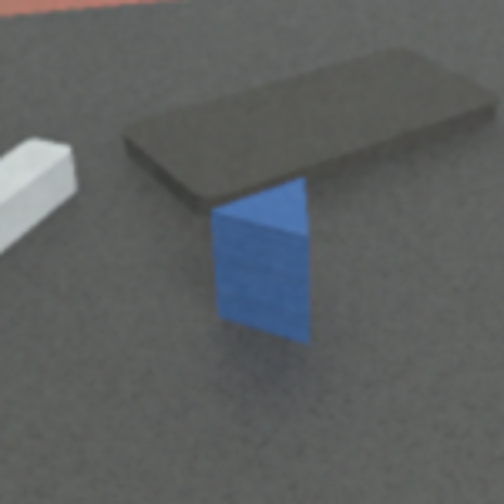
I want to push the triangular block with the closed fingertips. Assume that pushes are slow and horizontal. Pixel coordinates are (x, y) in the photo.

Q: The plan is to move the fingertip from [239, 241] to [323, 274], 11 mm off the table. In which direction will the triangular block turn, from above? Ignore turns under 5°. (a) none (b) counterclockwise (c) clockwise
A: c
